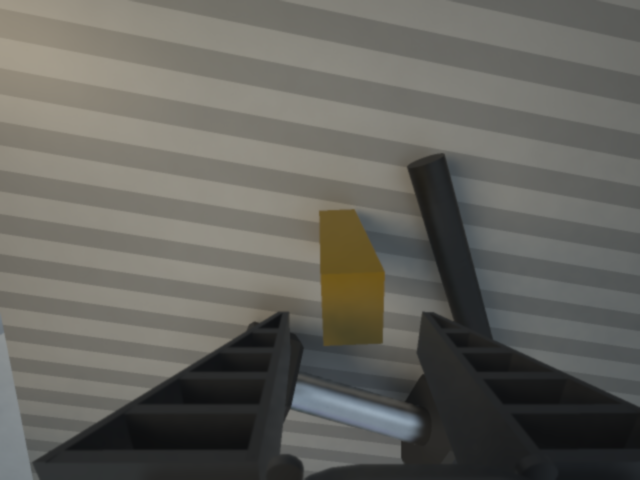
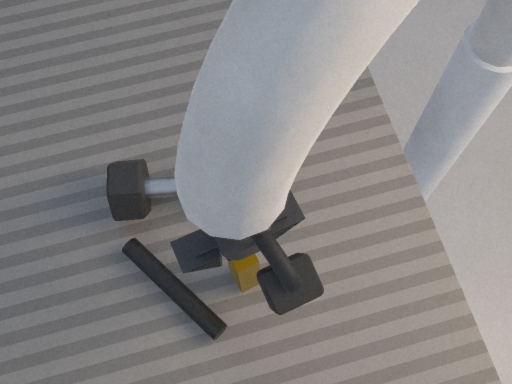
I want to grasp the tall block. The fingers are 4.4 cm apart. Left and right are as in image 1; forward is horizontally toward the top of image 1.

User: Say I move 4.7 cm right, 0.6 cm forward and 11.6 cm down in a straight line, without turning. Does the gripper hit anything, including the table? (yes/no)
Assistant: yes
